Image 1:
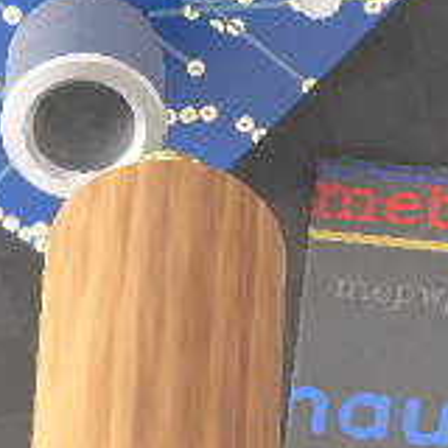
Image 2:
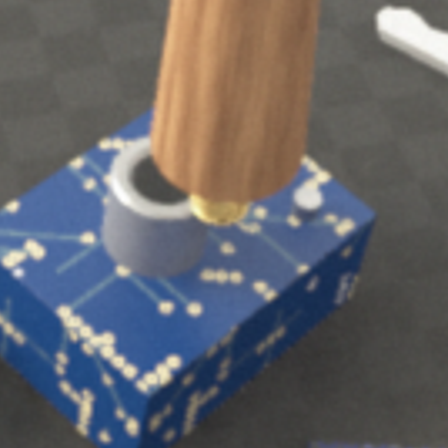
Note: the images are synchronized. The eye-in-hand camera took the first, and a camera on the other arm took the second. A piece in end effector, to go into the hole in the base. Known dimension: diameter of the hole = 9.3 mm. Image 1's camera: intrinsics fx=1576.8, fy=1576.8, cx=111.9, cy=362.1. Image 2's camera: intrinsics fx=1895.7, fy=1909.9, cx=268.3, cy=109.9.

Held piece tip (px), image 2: (220, 203)
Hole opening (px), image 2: (165, 175)
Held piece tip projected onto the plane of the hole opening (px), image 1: (168, 178)
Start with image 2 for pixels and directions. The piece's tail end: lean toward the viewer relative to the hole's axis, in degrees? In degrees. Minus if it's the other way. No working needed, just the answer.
1
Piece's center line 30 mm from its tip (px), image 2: (240, 48)
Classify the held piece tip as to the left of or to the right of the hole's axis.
Right
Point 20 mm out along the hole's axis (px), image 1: (82, 256)
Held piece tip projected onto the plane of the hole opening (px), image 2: (218, 209)
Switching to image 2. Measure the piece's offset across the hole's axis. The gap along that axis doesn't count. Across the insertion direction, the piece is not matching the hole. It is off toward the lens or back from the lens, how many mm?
Toward the lens, 4.1 mm.
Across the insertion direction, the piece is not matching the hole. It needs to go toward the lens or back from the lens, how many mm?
Back from the lens, 4.1 mm.
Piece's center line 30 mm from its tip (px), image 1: (158, 395)
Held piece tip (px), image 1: (168, 186)
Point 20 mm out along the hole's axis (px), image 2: (185, 74)
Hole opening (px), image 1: (84, 132)
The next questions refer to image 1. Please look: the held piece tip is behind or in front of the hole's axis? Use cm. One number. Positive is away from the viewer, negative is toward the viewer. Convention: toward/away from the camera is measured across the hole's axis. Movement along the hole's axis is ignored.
0.50
